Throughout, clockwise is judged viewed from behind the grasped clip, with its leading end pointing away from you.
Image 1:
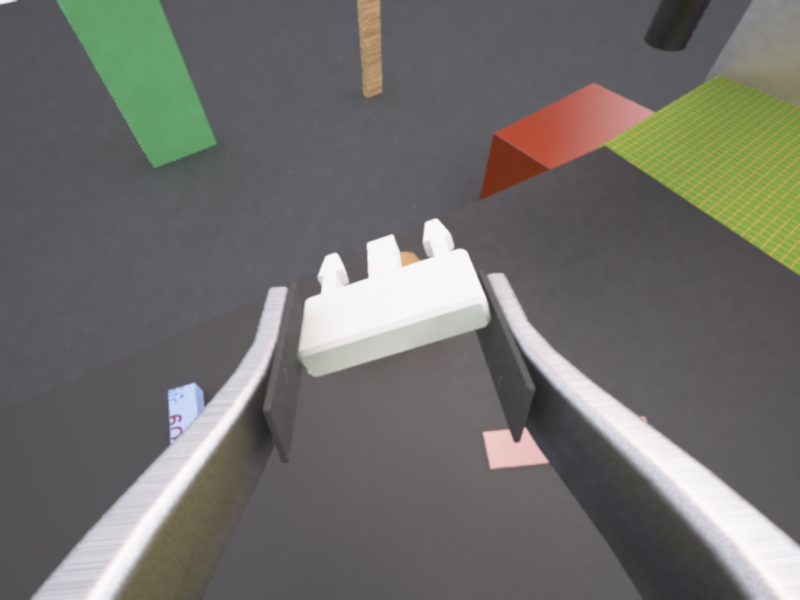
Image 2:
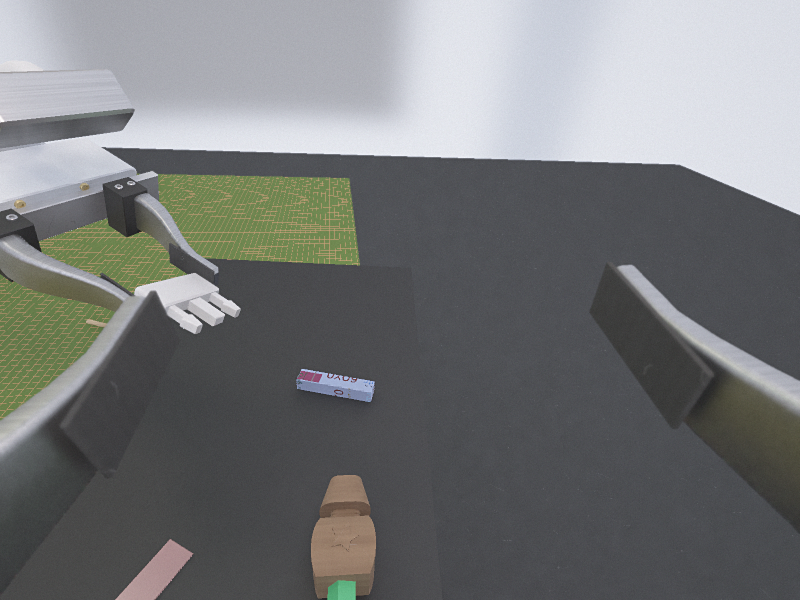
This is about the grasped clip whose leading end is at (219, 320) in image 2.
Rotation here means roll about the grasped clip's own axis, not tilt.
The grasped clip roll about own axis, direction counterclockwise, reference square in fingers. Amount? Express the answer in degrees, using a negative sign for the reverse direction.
+17
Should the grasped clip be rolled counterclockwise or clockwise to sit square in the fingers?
Clockwise
